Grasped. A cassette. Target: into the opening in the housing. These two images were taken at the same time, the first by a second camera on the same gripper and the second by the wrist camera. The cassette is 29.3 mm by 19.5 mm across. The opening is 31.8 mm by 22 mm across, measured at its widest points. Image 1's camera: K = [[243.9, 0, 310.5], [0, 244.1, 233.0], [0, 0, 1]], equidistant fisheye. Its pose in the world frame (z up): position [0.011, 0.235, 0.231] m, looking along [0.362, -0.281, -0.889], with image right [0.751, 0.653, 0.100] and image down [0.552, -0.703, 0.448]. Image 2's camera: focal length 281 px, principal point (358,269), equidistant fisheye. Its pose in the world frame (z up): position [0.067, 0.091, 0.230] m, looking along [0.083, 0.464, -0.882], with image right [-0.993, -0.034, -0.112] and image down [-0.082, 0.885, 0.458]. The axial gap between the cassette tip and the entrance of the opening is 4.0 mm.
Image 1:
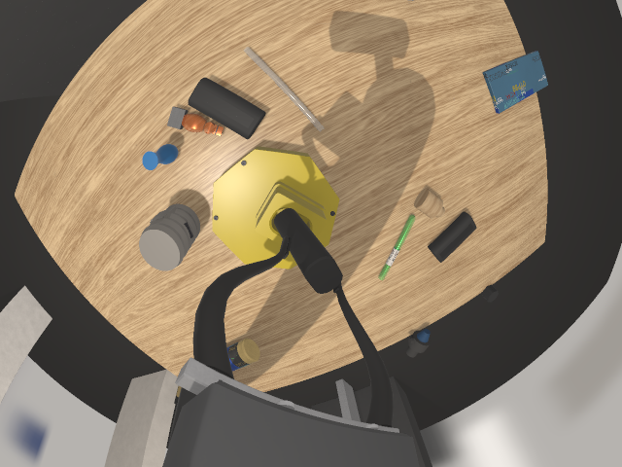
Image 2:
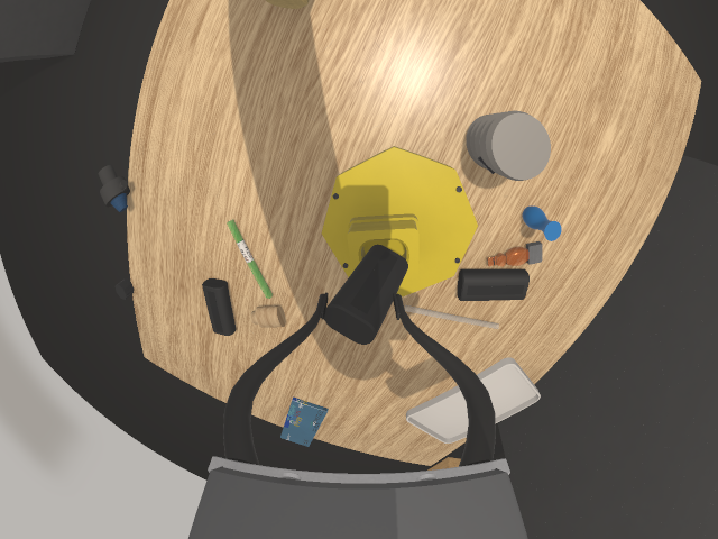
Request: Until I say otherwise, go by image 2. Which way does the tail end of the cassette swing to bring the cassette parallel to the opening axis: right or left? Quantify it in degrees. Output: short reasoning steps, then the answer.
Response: Tip at (388,260)
50 mm back along its center line: (360,306)
If it were straight, that would be at (385,301)
The difference has a component of 25.4 px left
At about 1.85 px/mm, that's 25.4 / 1.85 = 13.7 mm
Its tail end leans asin(13.7 / 50) = 16° that way, so its tip points right
=> 16° right
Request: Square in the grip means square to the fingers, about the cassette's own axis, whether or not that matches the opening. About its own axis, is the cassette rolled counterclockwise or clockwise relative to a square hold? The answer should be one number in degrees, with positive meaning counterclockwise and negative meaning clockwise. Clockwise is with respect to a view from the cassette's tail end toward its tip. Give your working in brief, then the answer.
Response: Across its tip, its midline runs from (370,251) to (405,270)
Square in the fingers, that would run from (369,256) to (407,265)
So it's rolled about 21° clockwise
=> -21
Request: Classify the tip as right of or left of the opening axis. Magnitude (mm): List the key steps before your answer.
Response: Tip at (388,260), opening at (383,256)
Gap along the axis ≈ 4.0 mm
Pushed straight in, it lands at (388,258)
Its miss has a component of 4.3 px right
Scale that way ≈ 1.43 px/mm
Offset = 4.3 / 1.43 = 3.0 mm
=> 3.0 mm right
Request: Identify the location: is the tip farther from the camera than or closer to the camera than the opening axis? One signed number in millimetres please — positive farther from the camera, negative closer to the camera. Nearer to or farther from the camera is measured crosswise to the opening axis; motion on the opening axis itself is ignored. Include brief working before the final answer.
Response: Image 2: tip at (388,260), opening at (383,256)
Image 1: tip at (289,224), opening at (291,225)
Let g be the gap along the axis, d the offset away from image 2's camera, and s the offset to the right in image 2
s ≈ 3.0 mm
In image 2 it looks 3.1 mm out along the axis: 0.42 g + 0.91 d - 0.02 s = 3.1
In image 1 it looks -1.3 mm out along the axis: 0.42 g - 0.69 d - 0.59 s = -1.3
Solving: g = 3.9 mm, d = 1.7 mm
=> 1.7
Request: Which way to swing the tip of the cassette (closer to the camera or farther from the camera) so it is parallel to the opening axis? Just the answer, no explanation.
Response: farther
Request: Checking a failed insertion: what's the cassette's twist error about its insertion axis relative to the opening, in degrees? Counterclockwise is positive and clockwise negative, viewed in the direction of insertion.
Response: -29°
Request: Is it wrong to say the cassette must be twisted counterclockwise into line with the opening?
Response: No
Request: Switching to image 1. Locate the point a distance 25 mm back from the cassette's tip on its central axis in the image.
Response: (300,240)
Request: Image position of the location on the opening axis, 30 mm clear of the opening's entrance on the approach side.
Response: (292,243)
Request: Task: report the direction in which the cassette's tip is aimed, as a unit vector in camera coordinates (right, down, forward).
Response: [-0.38, -0.49, 0.78]
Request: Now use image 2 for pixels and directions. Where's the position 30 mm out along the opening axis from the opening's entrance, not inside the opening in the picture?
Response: (382,276)
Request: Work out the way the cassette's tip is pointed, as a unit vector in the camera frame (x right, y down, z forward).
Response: [0.38, -0.53, 0.76]
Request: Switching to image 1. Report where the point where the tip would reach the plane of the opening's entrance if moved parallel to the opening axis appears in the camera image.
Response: (289,222)
